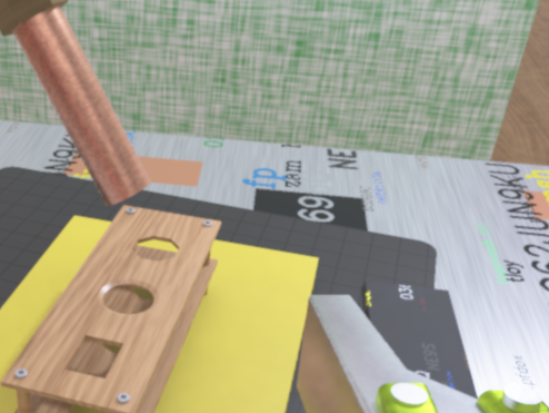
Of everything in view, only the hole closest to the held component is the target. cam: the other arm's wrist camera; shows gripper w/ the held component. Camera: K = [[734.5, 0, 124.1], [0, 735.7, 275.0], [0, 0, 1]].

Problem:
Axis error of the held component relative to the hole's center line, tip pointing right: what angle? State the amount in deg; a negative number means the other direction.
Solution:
28
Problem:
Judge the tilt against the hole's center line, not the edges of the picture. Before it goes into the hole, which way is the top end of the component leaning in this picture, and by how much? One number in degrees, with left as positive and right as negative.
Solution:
28°
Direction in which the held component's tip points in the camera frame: [0.47, 0.85, 0.23]
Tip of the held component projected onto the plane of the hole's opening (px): (128, 296)
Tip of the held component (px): (128, 193)
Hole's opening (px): (128, 296)
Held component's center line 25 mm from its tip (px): (97, 133)
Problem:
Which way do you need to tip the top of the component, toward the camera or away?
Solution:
toward
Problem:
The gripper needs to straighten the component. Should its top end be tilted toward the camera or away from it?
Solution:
toward
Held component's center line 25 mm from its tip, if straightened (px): (129, 131)
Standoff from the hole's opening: 47.9 mm
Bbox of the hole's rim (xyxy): [102, 281, 154, 312]
